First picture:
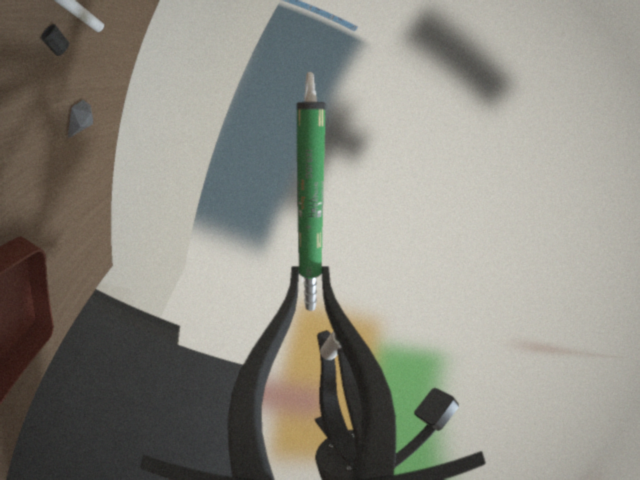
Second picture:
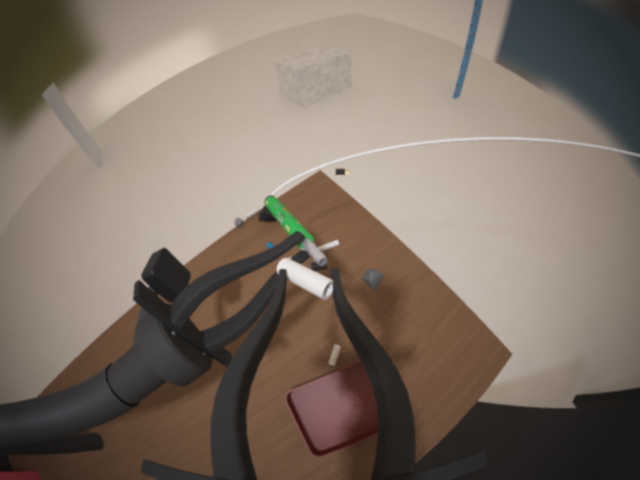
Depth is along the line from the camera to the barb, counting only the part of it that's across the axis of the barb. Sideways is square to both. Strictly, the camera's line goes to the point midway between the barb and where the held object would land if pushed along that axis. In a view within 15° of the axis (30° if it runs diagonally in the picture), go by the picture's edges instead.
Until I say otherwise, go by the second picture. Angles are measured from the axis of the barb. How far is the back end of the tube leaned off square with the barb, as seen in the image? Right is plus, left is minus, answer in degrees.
22°
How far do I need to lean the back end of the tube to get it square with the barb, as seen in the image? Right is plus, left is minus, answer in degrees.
-22°
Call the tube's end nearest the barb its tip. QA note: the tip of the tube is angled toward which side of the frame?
Left
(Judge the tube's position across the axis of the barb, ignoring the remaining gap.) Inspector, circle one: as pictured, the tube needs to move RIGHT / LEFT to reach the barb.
Right
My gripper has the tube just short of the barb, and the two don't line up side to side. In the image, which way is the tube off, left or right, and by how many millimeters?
Left, 23.2 mm
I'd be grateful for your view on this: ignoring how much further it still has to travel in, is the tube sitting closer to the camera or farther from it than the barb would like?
closer
